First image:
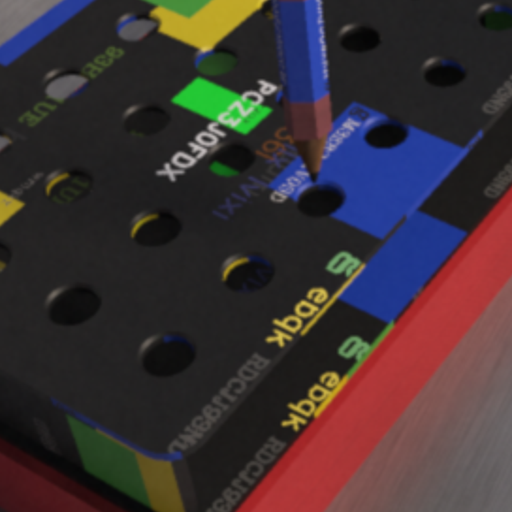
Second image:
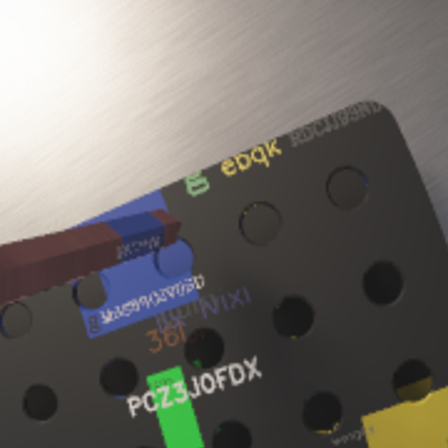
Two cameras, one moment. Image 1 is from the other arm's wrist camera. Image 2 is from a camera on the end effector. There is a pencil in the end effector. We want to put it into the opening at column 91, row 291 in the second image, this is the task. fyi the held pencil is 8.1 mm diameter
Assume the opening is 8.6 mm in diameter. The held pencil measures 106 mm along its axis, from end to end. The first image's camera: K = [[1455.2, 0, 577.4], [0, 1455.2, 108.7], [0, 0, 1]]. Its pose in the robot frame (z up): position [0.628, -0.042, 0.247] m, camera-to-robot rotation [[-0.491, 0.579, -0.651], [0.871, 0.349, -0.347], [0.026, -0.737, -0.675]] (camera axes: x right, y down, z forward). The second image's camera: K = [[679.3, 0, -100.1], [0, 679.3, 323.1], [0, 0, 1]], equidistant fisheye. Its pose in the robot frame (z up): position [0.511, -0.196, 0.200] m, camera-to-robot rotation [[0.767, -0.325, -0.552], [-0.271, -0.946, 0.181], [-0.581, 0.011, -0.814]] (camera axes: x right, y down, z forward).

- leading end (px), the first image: (314, 182)
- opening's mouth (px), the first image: (384, 131)
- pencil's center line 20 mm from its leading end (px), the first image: (304, 81)
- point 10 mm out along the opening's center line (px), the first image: (381, 94)
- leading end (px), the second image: (179, 224)
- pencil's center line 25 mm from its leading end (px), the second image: (130, 238)
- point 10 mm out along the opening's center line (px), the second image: (76, 289)
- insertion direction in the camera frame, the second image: [0.58, -0.01, 0.81]
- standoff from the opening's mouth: 11.5 mm
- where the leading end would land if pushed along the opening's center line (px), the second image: (190, 230)
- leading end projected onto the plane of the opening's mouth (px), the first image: (320, 226)

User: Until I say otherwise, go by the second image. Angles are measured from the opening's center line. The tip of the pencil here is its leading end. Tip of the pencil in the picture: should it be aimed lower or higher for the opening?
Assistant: lower

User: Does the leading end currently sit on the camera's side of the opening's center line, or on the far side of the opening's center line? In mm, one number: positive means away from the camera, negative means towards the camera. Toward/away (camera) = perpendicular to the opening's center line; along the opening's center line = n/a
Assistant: -19.2

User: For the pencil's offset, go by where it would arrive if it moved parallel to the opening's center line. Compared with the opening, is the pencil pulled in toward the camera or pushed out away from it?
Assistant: Pulled in

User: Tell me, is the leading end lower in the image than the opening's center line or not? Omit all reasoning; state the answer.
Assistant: no

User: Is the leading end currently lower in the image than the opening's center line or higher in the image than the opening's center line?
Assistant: higher

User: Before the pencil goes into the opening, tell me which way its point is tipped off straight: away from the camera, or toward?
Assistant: Toward

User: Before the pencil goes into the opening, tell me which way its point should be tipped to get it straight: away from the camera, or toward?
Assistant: Away

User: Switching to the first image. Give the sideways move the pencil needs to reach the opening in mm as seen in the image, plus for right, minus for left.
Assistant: +14.0 mm
